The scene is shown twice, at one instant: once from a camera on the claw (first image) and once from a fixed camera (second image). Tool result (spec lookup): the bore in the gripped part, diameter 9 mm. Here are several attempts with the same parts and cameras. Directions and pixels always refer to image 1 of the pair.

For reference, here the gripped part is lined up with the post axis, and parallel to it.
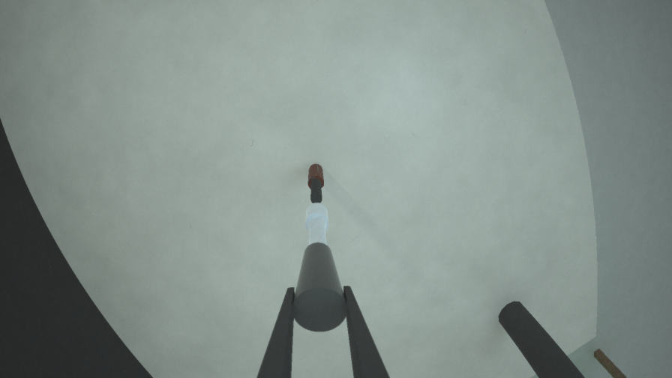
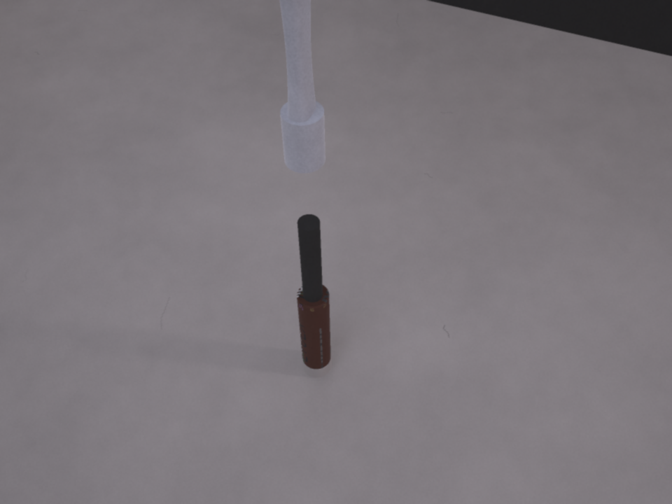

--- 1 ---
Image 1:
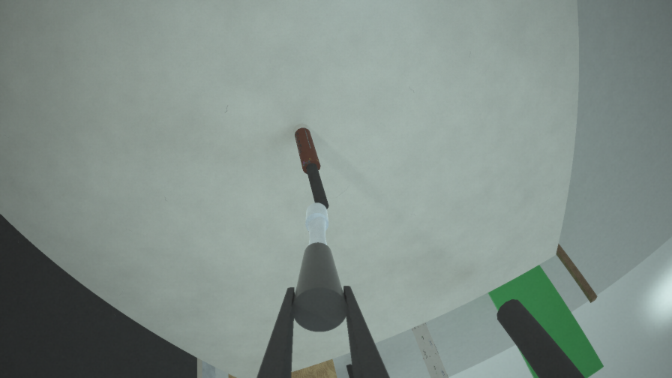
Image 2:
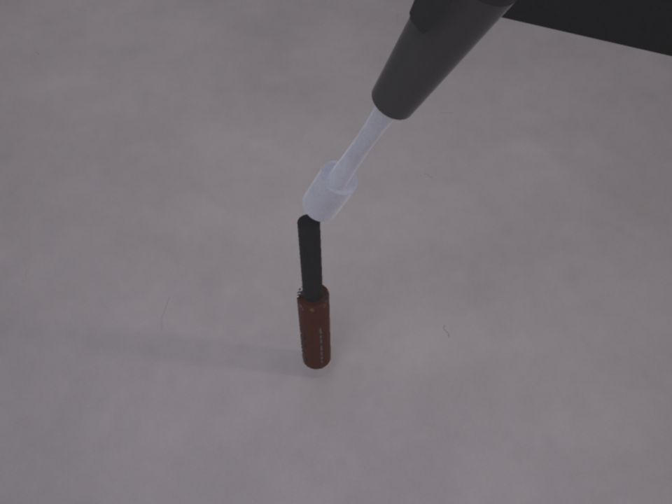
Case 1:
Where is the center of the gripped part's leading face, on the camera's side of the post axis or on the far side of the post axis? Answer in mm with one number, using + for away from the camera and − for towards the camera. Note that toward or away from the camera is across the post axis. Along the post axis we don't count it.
-2
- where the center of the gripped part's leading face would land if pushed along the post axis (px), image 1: (315, 206)
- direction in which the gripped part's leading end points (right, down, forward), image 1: [-0.06, -0.27, 0.96]

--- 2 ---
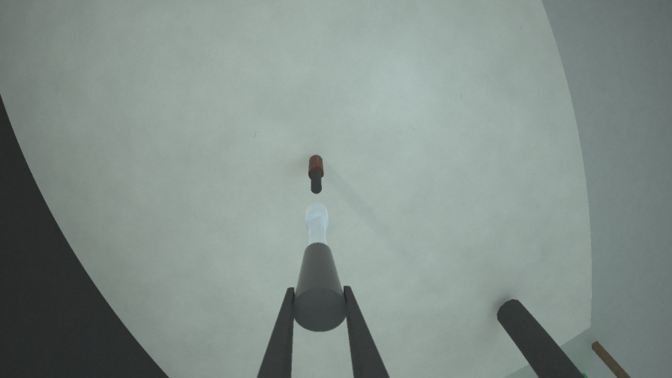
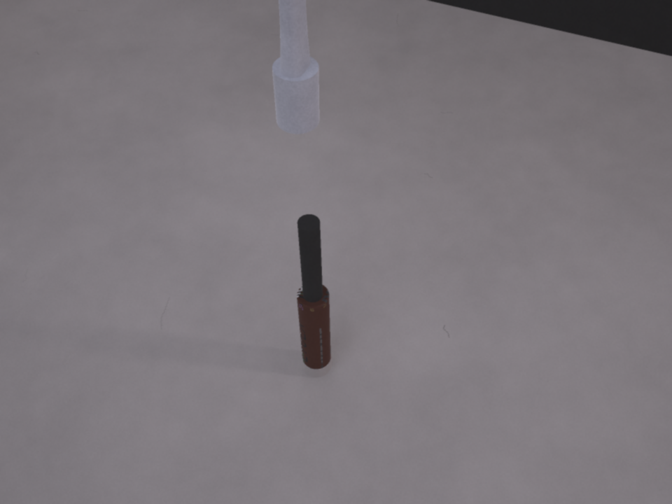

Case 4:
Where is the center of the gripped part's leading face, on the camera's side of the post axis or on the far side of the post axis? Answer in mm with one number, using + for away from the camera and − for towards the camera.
2
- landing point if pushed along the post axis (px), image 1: (316, 191)
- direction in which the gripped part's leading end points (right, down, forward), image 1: [-0.06, -0.27, 0.96]
